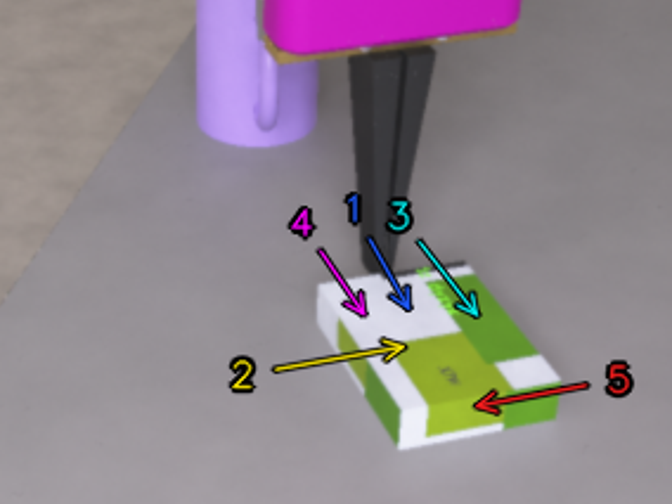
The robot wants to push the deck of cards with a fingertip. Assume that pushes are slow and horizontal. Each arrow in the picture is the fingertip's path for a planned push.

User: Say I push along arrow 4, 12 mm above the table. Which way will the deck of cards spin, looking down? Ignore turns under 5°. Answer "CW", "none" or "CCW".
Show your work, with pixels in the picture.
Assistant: The push goes from (320, 251) to (363, 313).
In the picture, it goes mostly down.
The center of mass is at (433, 349).
The push's line passes left of the center of mass.
Pushing down, left of the center of mass, turns it counterclockwise.
Answer: CCW
